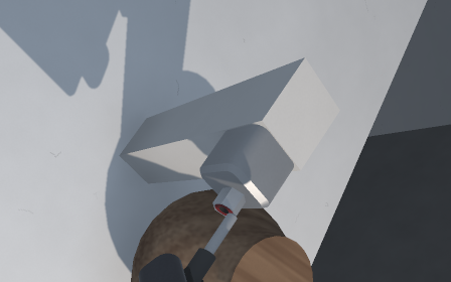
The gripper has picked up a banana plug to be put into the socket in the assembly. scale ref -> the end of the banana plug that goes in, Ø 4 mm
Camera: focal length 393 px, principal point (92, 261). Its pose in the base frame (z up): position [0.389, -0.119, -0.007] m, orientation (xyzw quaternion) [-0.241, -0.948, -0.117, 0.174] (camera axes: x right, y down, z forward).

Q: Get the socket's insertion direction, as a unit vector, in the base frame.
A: [-0.91, -0.42, 0.00]
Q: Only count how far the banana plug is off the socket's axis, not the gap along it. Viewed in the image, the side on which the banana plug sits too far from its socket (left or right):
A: Right
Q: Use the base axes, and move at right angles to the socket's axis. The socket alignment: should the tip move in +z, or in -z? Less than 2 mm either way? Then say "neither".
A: -z
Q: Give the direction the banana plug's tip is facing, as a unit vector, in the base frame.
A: [-0.91, -0.42, 0.00]
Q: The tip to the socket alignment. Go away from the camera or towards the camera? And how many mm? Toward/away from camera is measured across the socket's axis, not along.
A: away, 5.7 mm
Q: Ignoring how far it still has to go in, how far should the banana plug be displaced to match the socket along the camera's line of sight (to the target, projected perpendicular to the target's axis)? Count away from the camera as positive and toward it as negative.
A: +5.7 mm
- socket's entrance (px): (223, 210)
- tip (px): (233, 215)
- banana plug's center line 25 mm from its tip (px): (197, 269)
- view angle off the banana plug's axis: 67°
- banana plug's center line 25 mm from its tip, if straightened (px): (197, 269)
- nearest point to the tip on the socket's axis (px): (220, 214)
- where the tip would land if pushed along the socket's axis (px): (236, 210)
